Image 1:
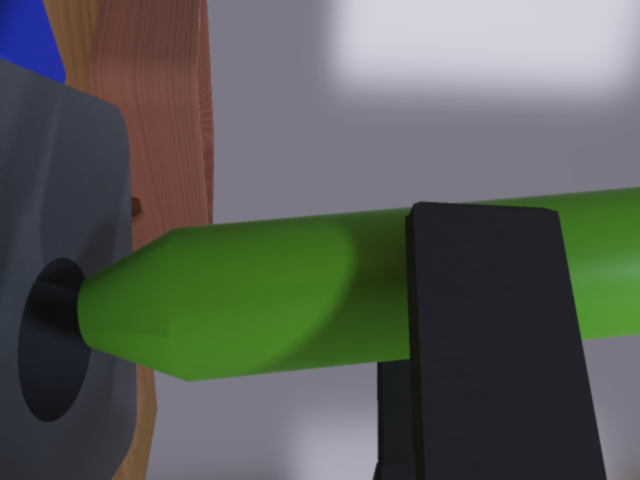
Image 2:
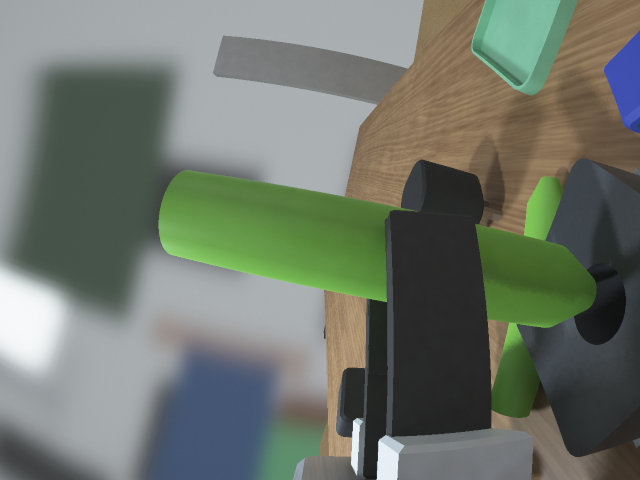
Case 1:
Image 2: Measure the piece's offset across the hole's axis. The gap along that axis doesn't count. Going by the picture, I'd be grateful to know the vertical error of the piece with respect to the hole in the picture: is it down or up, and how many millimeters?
Up, 3.2 mm

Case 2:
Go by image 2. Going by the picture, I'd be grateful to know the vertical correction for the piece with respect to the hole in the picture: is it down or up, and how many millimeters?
Down, 3.2 mm

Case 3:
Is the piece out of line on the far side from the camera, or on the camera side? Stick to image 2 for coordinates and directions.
On the far side from the camera, 1.9 mm.

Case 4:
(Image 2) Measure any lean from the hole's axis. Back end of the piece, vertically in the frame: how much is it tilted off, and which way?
6°, up

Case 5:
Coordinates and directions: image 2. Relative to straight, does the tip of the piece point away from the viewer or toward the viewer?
toward

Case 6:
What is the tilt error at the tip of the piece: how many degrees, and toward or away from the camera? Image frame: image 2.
2° toward the camera
